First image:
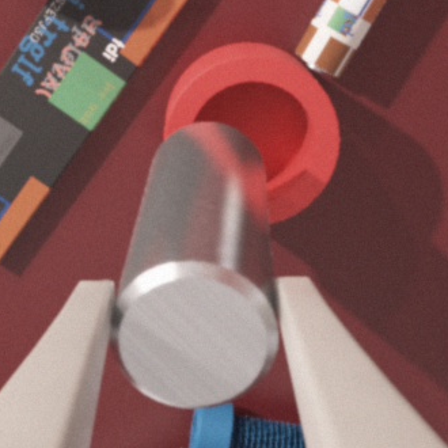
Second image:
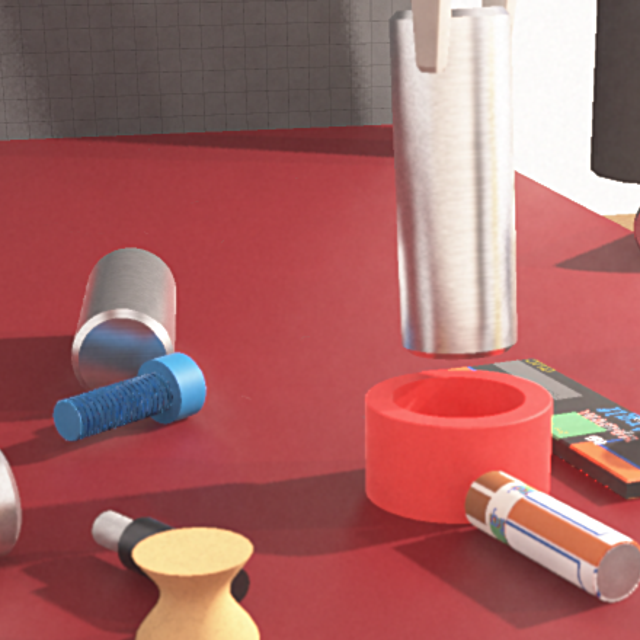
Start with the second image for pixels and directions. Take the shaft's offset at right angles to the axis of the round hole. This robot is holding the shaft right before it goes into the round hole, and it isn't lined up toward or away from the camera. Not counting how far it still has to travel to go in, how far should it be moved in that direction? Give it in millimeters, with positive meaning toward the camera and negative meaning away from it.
+13.2 mm
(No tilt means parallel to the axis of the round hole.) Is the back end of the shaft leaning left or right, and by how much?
Left, 3°
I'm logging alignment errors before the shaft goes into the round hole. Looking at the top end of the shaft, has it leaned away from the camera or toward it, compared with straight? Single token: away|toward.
away
